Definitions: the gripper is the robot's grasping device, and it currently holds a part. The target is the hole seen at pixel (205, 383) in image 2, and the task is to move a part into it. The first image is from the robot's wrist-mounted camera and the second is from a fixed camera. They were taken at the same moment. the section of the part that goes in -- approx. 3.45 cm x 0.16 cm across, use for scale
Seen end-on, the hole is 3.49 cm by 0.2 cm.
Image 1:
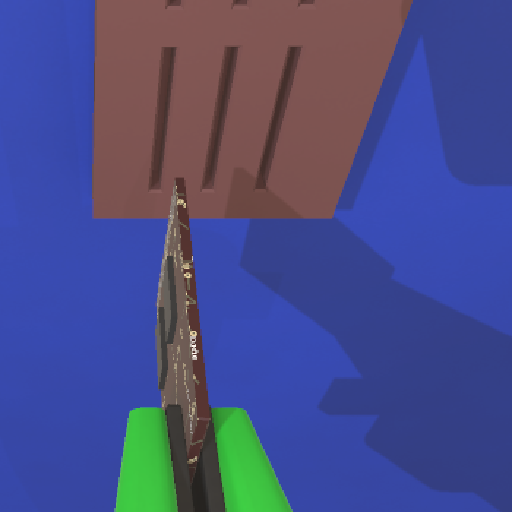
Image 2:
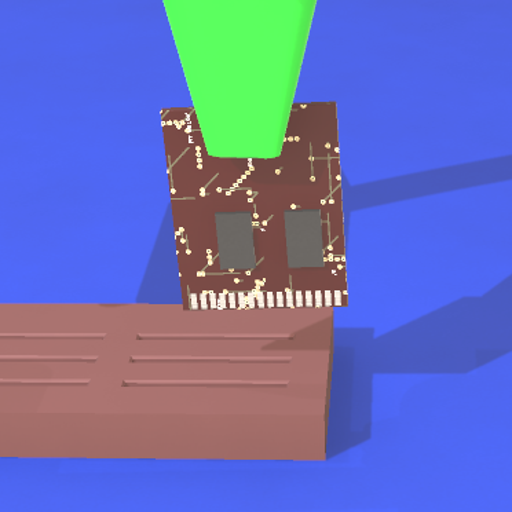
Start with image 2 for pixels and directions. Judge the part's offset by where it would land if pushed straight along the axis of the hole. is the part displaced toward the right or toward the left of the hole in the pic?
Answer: toward the right

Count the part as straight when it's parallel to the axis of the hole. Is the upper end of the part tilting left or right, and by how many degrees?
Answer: Left, 2 degrees

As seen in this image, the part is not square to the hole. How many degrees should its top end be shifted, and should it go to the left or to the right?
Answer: 2 degrees, to the right

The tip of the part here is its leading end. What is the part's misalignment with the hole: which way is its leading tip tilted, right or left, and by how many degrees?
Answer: Right, 2 degrees

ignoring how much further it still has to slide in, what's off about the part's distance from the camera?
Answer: it's too close

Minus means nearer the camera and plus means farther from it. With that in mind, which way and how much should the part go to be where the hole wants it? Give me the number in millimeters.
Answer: +1 mm

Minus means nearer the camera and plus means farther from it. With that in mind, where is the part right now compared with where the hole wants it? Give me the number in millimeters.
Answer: -1 mm
